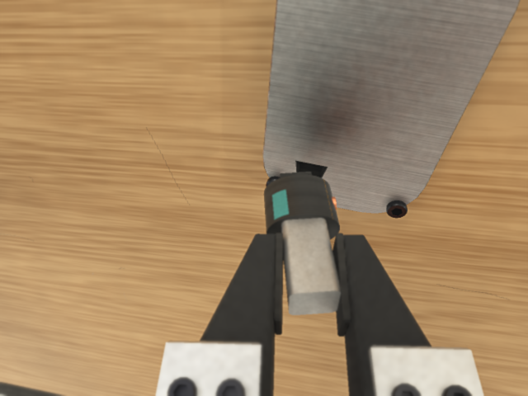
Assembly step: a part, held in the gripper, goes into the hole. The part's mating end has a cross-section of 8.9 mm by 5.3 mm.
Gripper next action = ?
Swing the part's tail end 15° to the left and 2° toward the viewer, pivoting on its tip. Twist it 6° clockwise, as seen from its tail end. Shift the part 3.9 mm to the right and 4.1 mm away from the viewer. Then slide it straight in.
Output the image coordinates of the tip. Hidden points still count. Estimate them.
(295, 178)
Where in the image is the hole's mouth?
(310, 171)
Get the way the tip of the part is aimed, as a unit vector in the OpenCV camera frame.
[-0.06, -0.72, 0.69]
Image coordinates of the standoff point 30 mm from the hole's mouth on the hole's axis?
(296, 244)
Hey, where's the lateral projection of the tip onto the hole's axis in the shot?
(306, 192)
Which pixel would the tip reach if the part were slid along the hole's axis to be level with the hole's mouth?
(299, 158)
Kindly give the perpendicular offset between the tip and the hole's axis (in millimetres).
5.7
